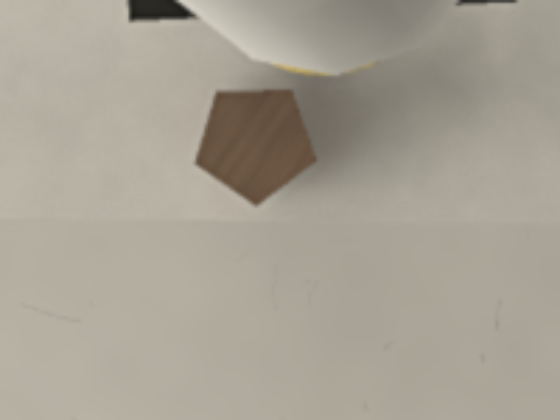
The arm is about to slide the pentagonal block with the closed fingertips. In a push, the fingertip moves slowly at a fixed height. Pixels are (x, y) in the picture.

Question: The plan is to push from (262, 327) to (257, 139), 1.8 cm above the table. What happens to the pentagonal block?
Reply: It slides along with almost no turn.
